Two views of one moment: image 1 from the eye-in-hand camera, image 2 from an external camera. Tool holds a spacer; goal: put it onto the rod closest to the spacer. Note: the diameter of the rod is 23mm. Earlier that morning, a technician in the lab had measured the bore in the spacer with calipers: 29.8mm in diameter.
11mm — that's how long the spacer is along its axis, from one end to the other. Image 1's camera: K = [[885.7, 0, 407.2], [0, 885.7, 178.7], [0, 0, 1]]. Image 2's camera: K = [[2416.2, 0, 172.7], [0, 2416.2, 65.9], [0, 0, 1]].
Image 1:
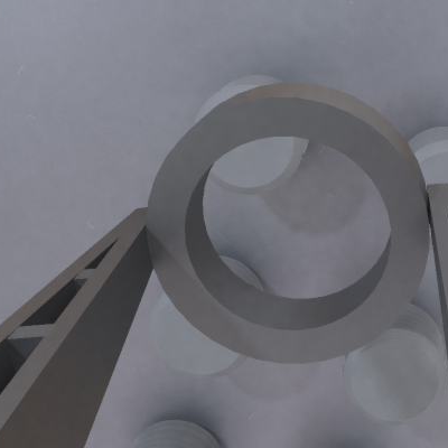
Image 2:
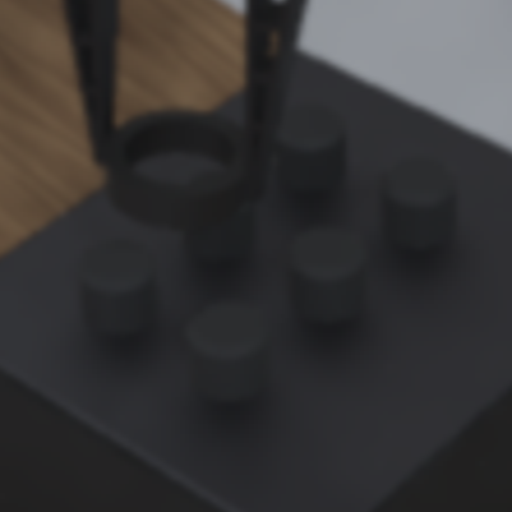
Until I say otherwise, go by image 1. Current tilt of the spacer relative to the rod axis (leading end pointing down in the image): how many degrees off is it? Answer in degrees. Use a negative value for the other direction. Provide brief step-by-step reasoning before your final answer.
Leading end at (297, 211)
10 mm back along its center line: (289, 233)
If it were straight, that would be at (291, 229)
The difference has a component of 4.0 px down in the image
At about 6.6 px/mm, that's 4.0 / 6.6 = 0.6 mm
Its back end leans asin(0.6 / 10) = 3° that way, so its leading end points up in the image
=> -3

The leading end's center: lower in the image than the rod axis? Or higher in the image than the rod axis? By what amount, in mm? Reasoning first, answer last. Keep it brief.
Leading end at (297, 211), rod at (246, 142)
Gap along the axis ≈ 43.4 mm
Pushed straight on, it lands at (318, 154)
Its miss has a component of 12.5 px down in the image
Scale that way ≈ 4.83 px/mm
Offset = 12.5 / 4.83 = 2.6 mm
=> 2.6 mm lower

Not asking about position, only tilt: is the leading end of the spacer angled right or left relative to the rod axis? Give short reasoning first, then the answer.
Leading end at (297, 211)
10 mm back along its center line: (289, 233)
If it were straight, that would be at (291, 229)
The difference has a component of 2.5 px left
At about 6.9 px/mm, that's 2.5 / 6.9 = 0.4 mm
Its back end leans asin(0.4 / 10) = 2° that way, so its leading end points right
=> Right
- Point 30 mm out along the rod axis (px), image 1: (220, 176)
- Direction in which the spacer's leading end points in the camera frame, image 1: [0.01, -0.29, 0.96]
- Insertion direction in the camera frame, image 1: [-0.03, -0.23, 0.97]
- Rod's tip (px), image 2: (227, 324)
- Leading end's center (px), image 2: (178, 184)
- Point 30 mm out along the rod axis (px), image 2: (223, 242)
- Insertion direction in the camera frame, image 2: [0.05, 0.81, 0.58]
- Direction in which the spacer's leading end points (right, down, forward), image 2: [-0.01, 0.83, 0.55]
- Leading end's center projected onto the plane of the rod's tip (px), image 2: (185, 305)
